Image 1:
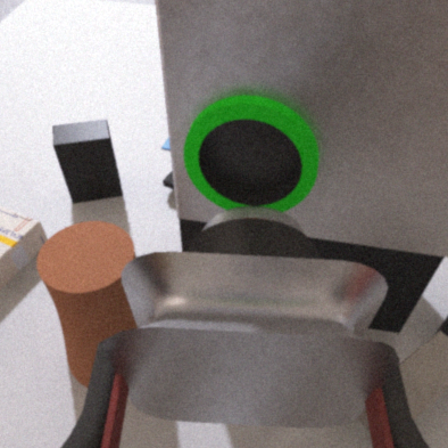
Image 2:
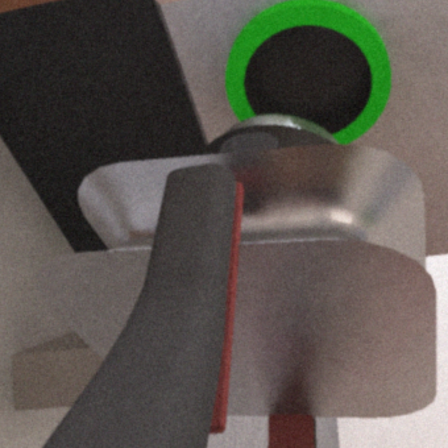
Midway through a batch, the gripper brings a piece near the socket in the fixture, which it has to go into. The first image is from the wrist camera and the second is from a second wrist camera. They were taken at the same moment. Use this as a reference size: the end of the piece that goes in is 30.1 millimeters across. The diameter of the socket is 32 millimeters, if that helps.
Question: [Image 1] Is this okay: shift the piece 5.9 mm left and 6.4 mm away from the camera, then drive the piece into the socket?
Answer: No. That move goes the wrong way. Swing the piece's rear end 7° left and 4° toward the camera, pivoting on its leading end. Shift the piece 5.9 mm left and 6.4 mm toward the camera. Then guide it straight in.
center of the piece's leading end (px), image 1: [253, 240]
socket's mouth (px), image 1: [249, 166]
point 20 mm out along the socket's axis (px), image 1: [238, 210]
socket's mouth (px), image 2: [307, 86]
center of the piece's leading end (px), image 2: [280, 163]
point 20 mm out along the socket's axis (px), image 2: [307, 131]
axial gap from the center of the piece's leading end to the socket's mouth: 23.6 mm
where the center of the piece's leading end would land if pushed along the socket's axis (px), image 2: [284, 108]
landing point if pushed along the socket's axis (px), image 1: [264, 186]
